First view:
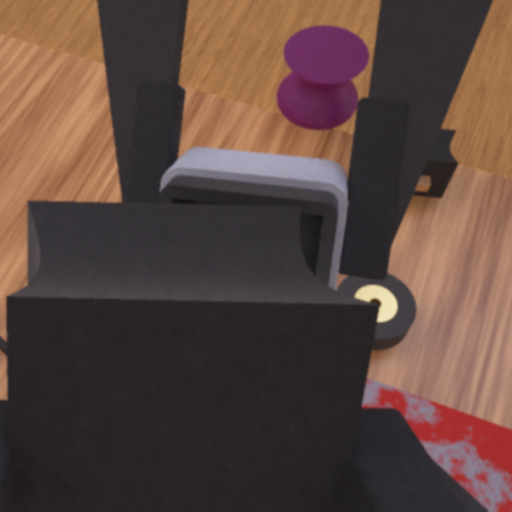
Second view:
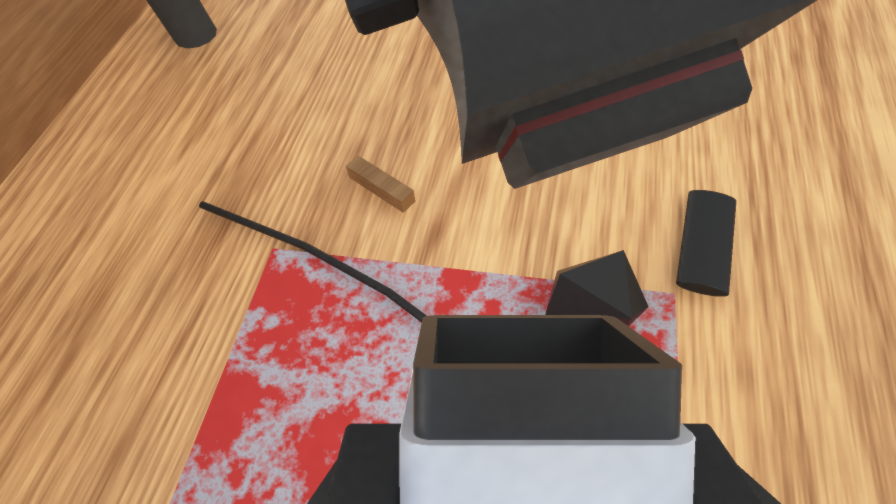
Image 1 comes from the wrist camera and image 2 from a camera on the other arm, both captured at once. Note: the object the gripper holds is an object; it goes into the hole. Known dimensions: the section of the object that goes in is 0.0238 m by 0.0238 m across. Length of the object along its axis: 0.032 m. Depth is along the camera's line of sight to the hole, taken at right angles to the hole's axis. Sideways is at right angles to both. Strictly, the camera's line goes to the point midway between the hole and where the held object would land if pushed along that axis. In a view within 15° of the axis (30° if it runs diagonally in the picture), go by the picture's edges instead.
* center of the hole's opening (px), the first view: [238, 275]
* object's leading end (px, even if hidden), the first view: [150, 317]
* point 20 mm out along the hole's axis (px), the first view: [220, 325]
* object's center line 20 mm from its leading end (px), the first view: [165, 402]
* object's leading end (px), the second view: [612, 152]
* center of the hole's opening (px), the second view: [531, 337]
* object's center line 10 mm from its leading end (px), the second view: [586, 73]
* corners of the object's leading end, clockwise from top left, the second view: [514, 189], [536, 173], [747, 102], [668, 137]
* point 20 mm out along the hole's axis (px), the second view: [533, 177]
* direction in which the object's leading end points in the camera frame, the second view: [0.32, 0.95, 0.03]
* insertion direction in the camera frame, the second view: [0.00, 1.00, 0.09]
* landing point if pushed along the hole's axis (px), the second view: [608, 338]
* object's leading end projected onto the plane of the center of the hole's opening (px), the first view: [182, 262]
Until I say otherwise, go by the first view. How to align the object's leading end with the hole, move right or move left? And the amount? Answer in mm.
9.2 mm right
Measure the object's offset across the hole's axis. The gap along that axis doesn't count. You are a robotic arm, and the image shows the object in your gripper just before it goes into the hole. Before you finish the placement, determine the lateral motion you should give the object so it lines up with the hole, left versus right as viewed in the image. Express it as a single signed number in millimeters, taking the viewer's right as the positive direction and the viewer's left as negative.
+9.2 mm
